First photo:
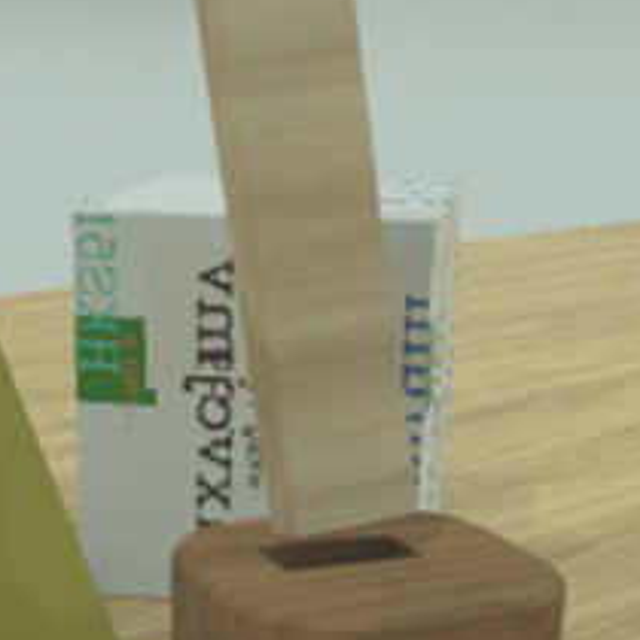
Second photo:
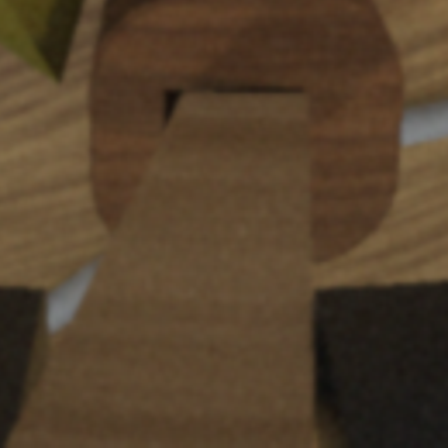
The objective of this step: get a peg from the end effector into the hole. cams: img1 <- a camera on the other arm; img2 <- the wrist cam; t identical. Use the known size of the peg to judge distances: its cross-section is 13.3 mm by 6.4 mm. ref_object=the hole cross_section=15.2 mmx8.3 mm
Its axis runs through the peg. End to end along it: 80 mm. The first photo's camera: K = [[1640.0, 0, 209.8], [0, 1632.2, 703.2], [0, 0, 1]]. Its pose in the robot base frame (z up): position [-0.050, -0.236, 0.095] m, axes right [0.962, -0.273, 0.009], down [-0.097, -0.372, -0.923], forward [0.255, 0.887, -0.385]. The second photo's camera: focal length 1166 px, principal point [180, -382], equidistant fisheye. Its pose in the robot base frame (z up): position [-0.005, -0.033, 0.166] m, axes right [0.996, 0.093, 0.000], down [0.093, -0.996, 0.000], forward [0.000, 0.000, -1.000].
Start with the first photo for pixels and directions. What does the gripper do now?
Swing the peg's rear end 10.0° to the right and 7.3° toward the viewer, pivoting on its leading end. Move the peg 1.8 mm toward the viewer. Then slide it straight in.
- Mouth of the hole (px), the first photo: [339, 552]
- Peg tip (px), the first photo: [345, 521]
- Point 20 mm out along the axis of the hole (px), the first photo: [347, 353]
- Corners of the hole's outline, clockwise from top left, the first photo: [253, 548], [388, 534], [426, 556], [286, 572]
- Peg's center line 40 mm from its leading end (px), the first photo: [288, 108]
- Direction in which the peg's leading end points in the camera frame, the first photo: [0.15, 0.96, 0.25]
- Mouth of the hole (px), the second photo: [232, 122]
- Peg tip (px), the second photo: [245, 121]
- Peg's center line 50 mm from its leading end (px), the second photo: [208, 291]
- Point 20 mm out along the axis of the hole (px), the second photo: [241, 208]
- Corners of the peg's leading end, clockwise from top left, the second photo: [183, 91], [307, 93], [306, 149], [182, 147]
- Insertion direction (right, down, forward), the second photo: [0.00, 0.00, 1.00]
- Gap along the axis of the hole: 2.7 mm
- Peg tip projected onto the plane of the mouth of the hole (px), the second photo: [243, 111]
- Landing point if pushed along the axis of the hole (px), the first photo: [343, 547]
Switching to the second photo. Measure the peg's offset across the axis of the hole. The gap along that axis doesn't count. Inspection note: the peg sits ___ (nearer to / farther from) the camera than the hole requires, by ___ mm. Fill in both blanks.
Nearer to, 1.3 mm
